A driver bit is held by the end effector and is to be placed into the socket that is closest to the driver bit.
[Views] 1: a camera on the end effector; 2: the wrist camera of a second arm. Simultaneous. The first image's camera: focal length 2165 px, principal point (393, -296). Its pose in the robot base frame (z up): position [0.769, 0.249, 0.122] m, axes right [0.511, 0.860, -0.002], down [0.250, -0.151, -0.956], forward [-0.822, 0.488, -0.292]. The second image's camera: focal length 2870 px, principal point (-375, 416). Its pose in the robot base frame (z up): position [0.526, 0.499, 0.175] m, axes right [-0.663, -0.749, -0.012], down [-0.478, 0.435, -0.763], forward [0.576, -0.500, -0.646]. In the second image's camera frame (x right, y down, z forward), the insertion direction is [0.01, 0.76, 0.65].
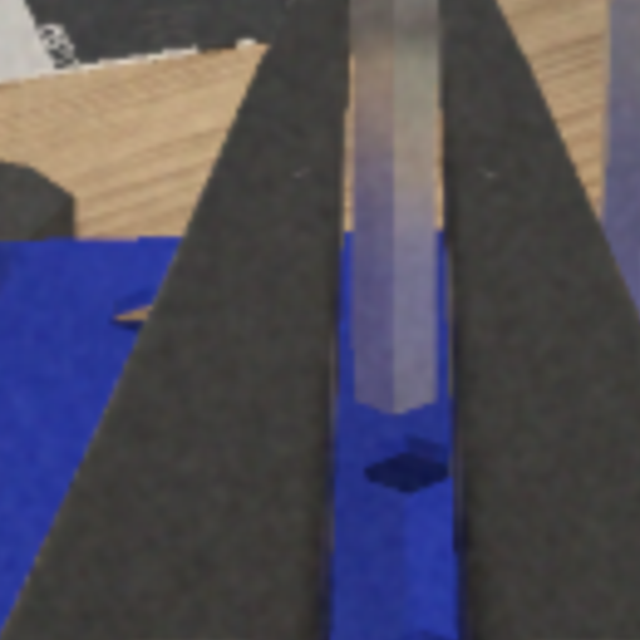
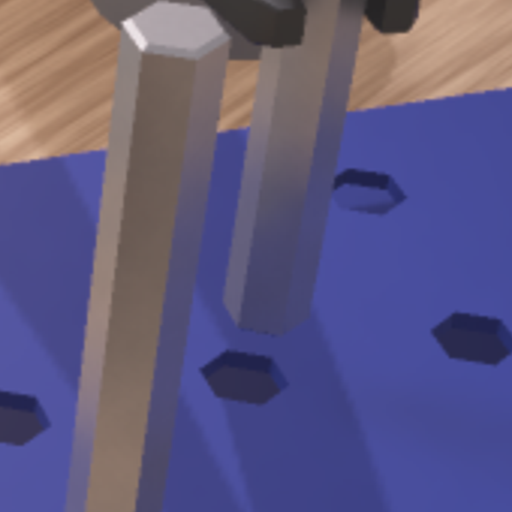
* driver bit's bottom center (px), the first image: (394, 391)
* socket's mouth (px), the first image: (407, 463)
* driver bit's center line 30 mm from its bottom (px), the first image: (393, 55)
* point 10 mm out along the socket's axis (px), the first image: (407, 357)
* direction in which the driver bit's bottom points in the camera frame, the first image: [0.00, 0.96, 0.29]
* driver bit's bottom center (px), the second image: (265, 313)
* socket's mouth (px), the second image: (244, 377)
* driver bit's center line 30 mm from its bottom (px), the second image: (313, 23)
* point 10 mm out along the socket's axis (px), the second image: (258, 288)
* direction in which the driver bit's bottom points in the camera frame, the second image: [0.01, 0.76, 0.65]
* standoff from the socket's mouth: 7 mm
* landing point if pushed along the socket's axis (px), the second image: (254, 374)
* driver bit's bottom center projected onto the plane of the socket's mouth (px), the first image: (394, 464)
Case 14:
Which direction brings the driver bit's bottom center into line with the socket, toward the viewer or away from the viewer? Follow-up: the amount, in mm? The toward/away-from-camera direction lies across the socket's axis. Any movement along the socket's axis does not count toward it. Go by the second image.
toward, 1 mm
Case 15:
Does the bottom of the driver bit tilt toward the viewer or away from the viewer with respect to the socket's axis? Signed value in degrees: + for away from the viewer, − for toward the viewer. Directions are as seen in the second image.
0
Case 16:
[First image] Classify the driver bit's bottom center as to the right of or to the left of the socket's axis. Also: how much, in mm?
left, 1 mm
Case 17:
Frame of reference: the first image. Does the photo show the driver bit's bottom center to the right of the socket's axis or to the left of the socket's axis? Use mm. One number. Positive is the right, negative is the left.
-1
